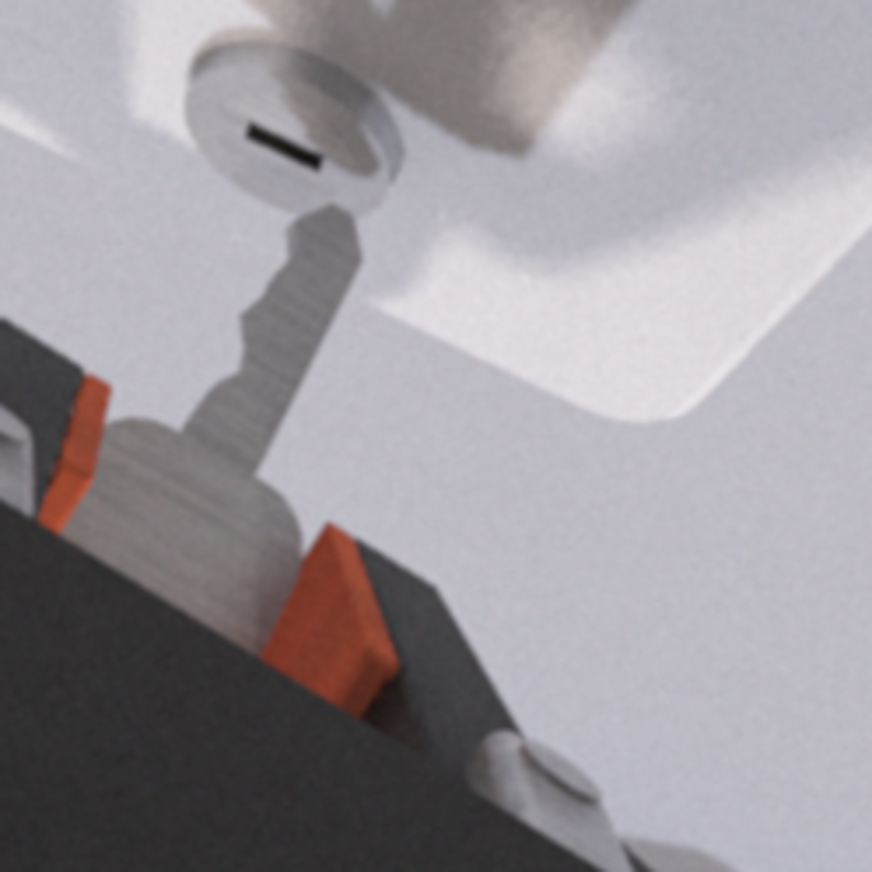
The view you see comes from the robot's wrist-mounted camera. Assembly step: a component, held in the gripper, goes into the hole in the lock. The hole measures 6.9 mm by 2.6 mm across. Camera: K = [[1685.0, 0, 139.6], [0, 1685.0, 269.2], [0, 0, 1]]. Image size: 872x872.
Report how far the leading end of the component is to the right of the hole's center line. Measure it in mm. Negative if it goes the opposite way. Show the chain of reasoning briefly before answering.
Tip at [338, 213], hole at [284, 146]
Gap along the axis ≈ 3.7 mm
Pushed straight in, it lands at [356, 179]
Its miss has a component of 78.6 px to the right
Scale that way ≈ 12.28 px/mm
Offset = 78.6 / 12.28 = 6.4 mm
So: 6.4
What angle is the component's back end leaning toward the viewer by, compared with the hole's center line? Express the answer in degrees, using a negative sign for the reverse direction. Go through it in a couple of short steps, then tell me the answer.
If it were straight, the component would be seen about 58° from end-on
It's seen about 63° from end-on
Its back end leans 63 - 58 = 5° away from the viewer, so its tip points toward the viewer
So: -5
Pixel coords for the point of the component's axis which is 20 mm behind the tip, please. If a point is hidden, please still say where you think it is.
[230, 423]
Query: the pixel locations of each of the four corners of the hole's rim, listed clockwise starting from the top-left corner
[249, 120], [325, 156], [319, 173], [244, 137]
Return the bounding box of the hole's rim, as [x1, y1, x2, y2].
[244, 120, 325, 173]
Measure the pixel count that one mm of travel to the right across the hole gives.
12.2
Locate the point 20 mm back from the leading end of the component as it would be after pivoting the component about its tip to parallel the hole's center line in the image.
[233, 414]
